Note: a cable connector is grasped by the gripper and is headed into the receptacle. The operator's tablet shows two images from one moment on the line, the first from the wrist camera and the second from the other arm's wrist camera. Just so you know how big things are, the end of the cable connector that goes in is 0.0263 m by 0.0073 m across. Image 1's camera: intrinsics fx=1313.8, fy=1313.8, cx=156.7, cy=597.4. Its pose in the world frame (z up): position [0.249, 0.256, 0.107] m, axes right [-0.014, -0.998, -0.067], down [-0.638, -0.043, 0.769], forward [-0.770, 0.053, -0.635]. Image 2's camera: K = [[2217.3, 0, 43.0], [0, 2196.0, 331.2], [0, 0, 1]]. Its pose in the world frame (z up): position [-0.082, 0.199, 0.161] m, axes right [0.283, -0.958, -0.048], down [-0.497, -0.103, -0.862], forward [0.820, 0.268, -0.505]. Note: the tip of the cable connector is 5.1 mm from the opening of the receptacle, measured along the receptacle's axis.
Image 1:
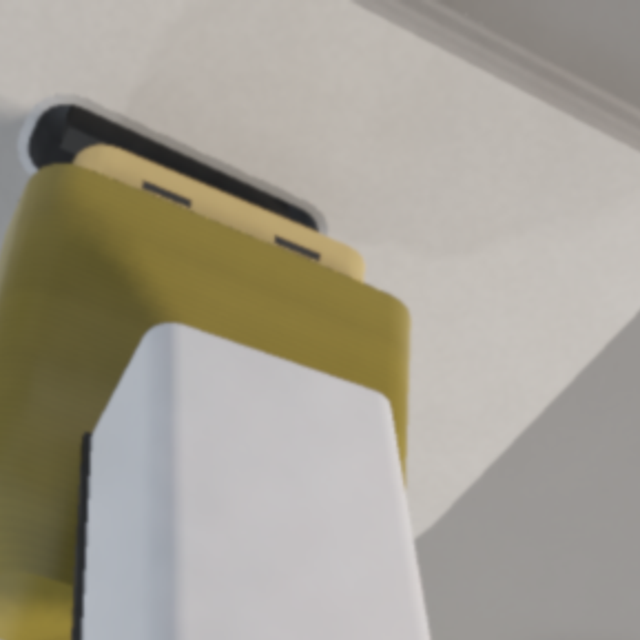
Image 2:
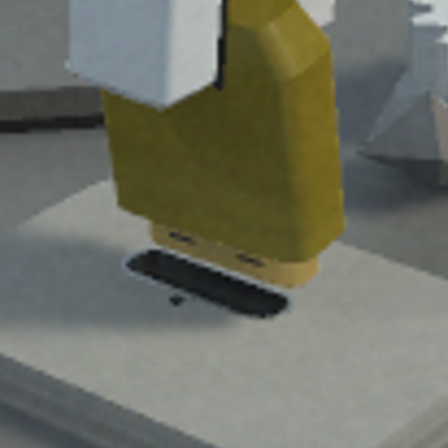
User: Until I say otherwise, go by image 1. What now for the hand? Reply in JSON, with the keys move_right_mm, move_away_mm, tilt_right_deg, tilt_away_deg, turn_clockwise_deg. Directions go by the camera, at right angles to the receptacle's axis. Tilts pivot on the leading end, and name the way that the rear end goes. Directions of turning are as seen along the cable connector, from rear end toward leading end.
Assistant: {"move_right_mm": -3.8, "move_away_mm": 0.5, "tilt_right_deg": 3, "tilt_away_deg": -8, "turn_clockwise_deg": 2}

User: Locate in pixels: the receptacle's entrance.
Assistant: [176, 193]

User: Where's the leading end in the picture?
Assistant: [218, 226]

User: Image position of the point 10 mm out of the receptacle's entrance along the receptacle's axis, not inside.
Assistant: [168, 263]

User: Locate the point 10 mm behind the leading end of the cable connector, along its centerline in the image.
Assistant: [205, 313]

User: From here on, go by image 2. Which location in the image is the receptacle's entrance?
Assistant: [206, 283]

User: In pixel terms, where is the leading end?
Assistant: [233, 253]

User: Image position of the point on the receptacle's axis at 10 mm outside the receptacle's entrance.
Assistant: [205, 221]

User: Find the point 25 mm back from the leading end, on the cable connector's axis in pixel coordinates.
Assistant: [215, 101]

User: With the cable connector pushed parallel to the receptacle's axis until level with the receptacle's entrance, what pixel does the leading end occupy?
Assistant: [233, 285]

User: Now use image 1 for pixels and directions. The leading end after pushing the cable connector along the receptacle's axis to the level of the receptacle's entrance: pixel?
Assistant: [220, 191]
